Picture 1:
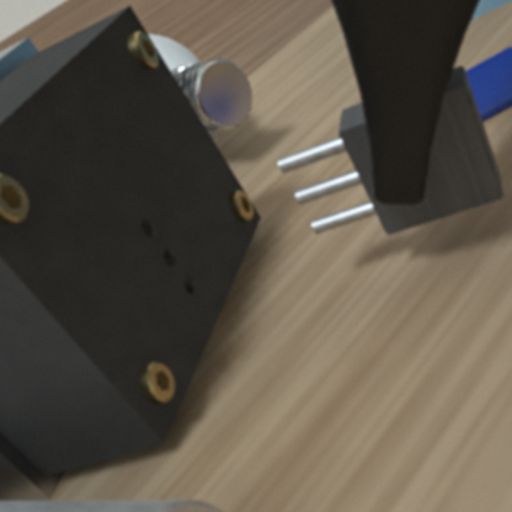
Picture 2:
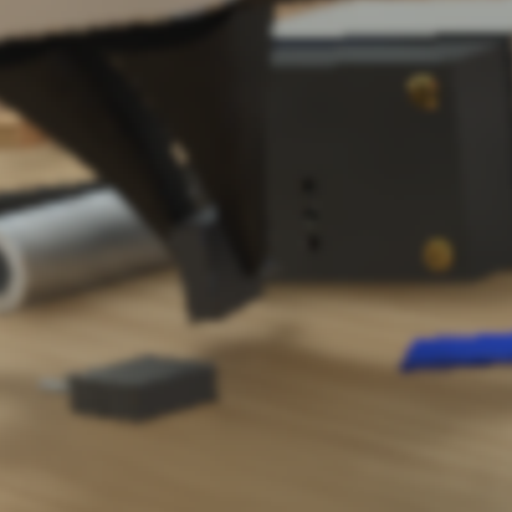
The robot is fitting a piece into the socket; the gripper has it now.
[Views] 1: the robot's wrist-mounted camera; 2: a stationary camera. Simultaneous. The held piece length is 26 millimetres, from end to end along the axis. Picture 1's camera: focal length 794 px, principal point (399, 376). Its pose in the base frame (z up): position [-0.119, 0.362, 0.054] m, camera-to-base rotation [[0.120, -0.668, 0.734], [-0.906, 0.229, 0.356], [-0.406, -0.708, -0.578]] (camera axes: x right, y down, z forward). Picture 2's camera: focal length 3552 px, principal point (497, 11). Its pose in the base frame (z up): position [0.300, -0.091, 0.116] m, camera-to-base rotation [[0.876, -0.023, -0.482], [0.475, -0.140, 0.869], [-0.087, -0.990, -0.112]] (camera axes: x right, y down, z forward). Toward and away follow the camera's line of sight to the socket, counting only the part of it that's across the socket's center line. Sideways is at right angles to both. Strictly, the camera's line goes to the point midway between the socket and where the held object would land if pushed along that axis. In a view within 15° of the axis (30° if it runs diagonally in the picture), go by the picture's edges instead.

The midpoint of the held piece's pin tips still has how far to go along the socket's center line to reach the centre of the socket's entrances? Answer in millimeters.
20.4 mm
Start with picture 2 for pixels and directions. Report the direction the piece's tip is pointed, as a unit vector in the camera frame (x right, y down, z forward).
[0.39, -0.18, 0.90]
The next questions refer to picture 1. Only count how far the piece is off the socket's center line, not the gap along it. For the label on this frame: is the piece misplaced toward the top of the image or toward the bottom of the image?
Top
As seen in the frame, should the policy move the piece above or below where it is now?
Below
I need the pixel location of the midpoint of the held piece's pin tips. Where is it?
(298, 197)
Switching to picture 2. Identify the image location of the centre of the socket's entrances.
(310, 215)
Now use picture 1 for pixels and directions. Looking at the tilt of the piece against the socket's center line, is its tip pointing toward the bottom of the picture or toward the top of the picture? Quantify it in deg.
1° up
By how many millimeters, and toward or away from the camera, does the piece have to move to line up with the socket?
2.9 mm toward the camera.
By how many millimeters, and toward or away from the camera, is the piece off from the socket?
2.9 mm away from the camera.
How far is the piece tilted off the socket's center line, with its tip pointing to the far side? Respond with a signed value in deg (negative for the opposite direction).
-4
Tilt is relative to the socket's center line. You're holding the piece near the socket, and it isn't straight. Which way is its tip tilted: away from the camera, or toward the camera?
toward
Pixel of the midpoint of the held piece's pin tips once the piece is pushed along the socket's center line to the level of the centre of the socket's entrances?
(176, 243)
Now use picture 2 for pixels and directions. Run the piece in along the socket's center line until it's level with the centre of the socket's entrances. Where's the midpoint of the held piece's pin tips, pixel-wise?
(326, 213)
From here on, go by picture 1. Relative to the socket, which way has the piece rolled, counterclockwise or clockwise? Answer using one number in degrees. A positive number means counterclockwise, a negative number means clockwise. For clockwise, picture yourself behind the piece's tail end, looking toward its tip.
4
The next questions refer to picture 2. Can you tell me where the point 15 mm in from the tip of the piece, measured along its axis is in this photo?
(226, 258)
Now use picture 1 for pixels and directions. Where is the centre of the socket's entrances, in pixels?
(169, 257)
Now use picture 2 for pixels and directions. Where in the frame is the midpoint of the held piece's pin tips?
(267, 236)
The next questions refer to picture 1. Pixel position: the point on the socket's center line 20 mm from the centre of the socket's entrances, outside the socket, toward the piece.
(291, 212)
